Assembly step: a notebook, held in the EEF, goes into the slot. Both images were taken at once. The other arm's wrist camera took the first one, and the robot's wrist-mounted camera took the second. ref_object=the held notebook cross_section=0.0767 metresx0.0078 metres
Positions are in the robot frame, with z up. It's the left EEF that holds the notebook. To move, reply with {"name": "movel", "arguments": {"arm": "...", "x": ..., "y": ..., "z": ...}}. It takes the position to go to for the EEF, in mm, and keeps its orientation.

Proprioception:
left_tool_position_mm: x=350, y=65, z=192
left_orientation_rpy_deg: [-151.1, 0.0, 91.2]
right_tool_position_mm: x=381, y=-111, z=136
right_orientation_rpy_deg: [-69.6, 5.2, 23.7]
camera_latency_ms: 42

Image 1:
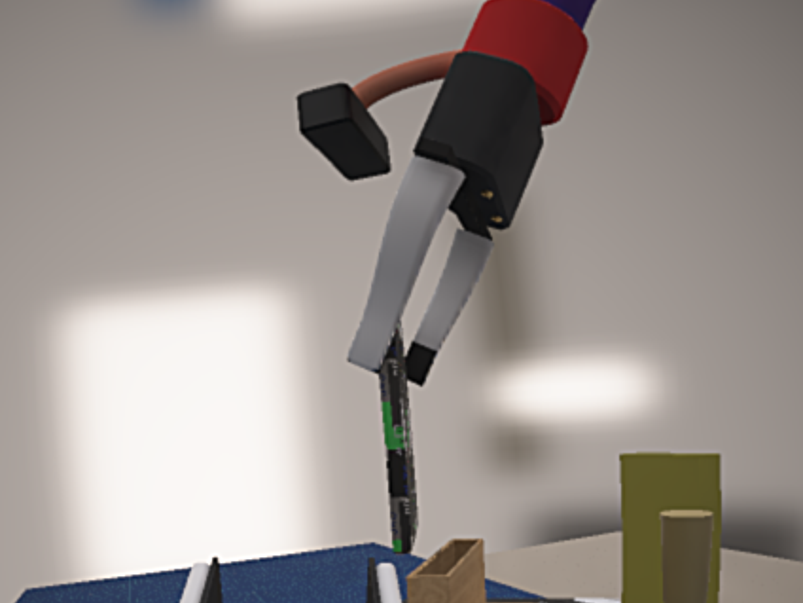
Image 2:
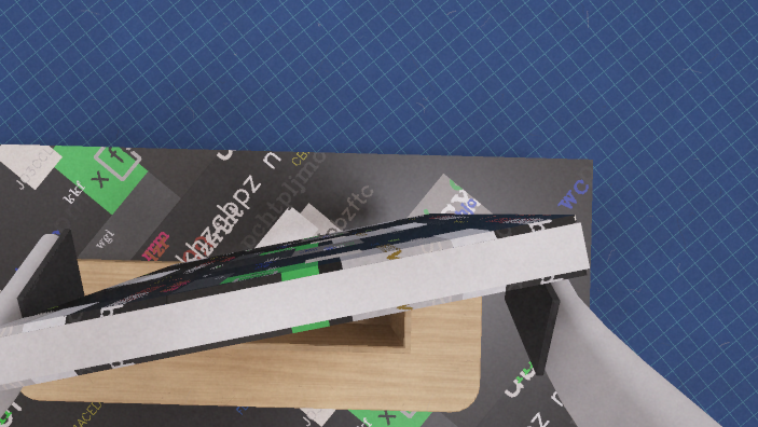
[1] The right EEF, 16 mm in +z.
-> {"name": "movel", "arguments": {"arm": "right", "x": 381, "y": -111, "z": 152}}
